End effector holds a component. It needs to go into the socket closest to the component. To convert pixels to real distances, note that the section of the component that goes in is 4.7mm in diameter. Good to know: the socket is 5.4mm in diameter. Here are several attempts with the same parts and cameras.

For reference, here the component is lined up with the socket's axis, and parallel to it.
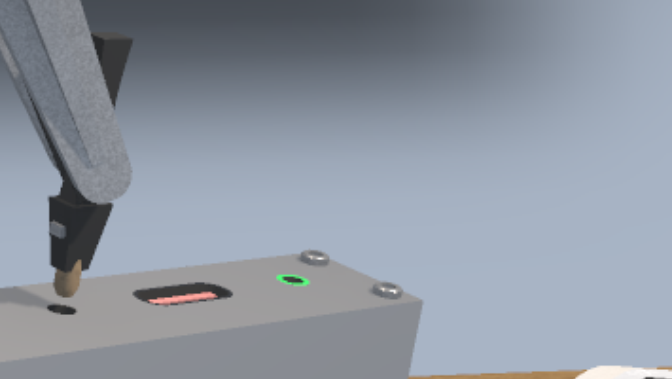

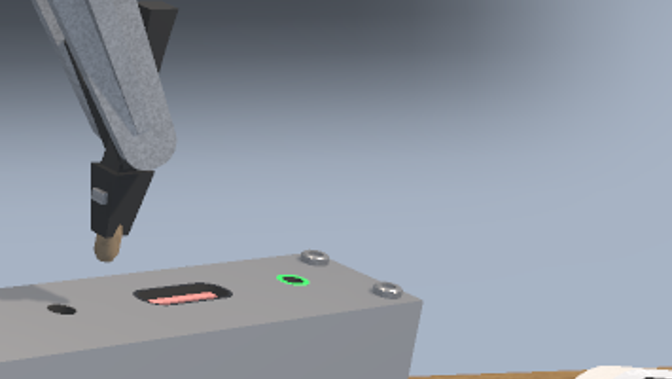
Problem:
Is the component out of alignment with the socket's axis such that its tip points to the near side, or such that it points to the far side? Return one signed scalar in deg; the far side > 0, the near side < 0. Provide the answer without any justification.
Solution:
3
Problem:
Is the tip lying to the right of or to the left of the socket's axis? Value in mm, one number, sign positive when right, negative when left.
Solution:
6.1
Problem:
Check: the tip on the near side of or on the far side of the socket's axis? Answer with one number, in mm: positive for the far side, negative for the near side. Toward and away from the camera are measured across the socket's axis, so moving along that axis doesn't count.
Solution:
2.0
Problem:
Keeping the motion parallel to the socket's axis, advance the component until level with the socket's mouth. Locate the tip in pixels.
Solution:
(95, 310)

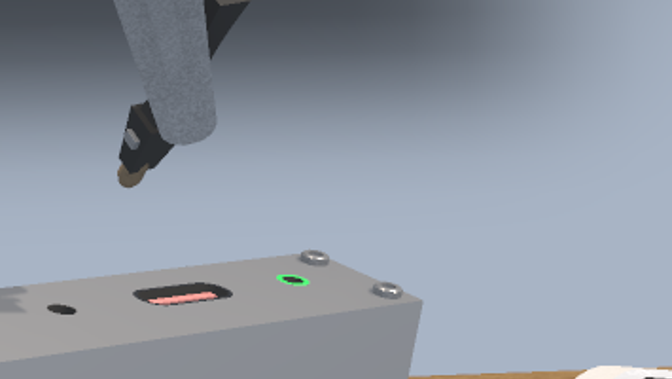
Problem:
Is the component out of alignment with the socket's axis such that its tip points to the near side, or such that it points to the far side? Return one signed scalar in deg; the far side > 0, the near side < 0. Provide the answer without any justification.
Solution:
29
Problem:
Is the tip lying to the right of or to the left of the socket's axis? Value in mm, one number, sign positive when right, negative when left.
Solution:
7.5
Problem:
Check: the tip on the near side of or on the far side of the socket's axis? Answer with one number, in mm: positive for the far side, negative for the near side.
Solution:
0.8
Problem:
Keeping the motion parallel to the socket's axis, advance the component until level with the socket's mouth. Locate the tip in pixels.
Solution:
(102, 314)

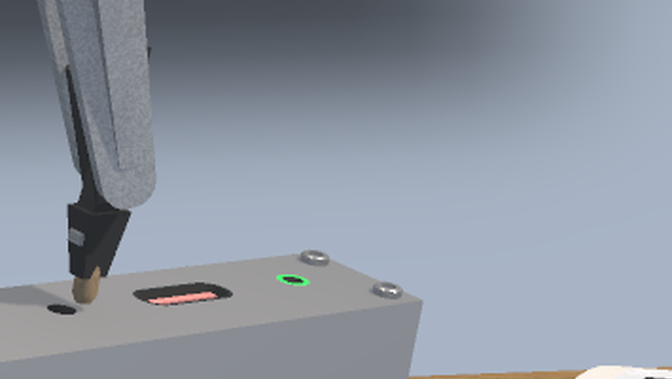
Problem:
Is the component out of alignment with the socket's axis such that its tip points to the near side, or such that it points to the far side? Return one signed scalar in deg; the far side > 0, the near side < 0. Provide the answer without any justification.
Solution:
0
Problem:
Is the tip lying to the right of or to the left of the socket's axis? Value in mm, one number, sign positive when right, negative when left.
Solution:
3.6
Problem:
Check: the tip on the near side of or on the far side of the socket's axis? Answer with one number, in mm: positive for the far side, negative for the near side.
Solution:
1.1
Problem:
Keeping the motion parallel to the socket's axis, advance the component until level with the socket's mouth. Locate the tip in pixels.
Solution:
(81, 310)

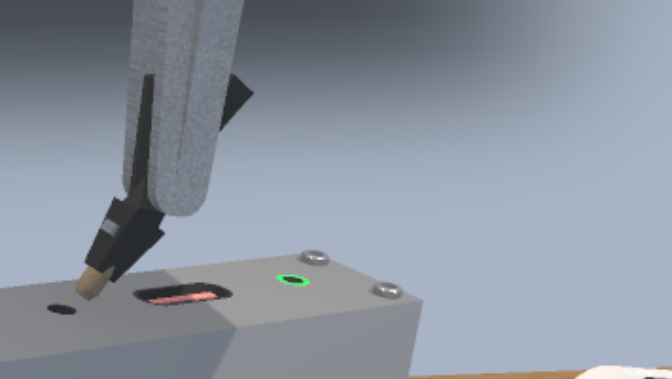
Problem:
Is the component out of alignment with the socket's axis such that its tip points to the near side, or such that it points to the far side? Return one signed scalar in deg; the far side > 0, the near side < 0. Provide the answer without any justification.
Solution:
-20
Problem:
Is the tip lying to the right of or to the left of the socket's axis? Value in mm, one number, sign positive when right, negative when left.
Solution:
3.3
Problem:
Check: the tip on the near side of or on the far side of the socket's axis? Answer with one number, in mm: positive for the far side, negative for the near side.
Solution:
1.0
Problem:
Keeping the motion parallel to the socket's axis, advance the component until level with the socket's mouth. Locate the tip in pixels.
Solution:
(79, 310)

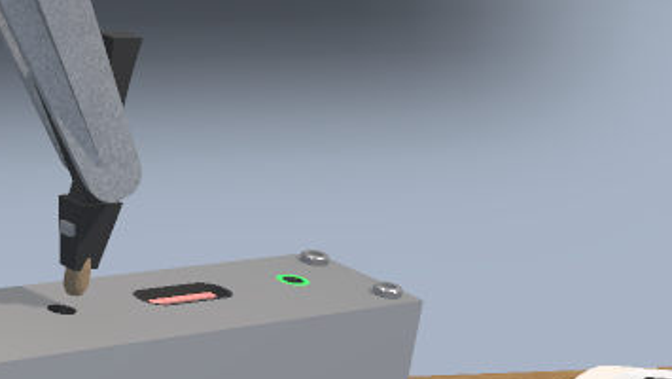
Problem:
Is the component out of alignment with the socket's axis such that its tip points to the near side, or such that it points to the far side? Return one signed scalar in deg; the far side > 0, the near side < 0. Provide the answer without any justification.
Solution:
0
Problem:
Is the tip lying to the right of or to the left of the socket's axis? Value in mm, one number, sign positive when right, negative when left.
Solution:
1.7
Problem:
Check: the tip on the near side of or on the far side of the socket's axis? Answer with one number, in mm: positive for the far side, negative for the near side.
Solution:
0.1
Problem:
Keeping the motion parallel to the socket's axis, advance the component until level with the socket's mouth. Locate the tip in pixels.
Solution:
(71, 310)

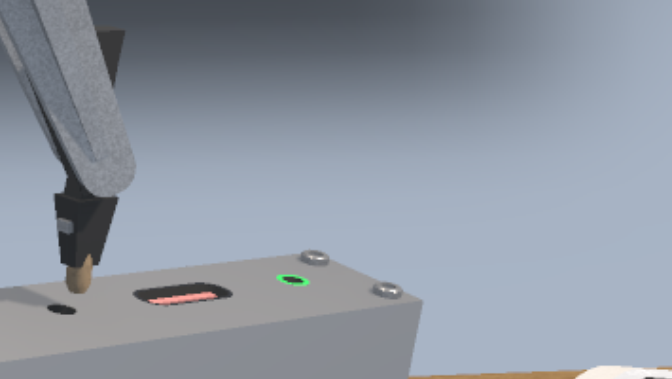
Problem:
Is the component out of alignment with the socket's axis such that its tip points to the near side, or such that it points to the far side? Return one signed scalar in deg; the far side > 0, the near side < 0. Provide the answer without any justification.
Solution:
-2
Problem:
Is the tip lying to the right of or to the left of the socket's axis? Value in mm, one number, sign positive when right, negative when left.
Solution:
2.2
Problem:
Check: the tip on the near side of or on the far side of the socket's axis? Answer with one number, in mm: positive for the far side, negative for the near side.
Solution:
0.1
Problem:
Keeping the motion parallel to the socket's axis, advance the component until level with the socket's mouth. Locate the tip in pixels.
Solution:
(73, 311)
